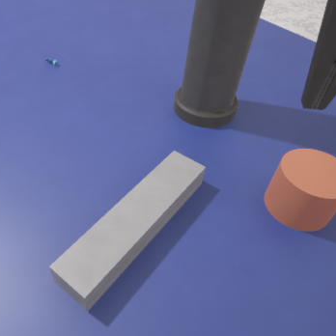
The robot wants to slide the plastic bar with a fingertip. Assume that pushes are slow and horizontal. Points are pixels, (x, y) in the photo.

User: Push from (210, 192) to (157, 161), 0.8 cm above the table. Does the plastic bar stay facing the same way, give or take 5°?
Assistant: No
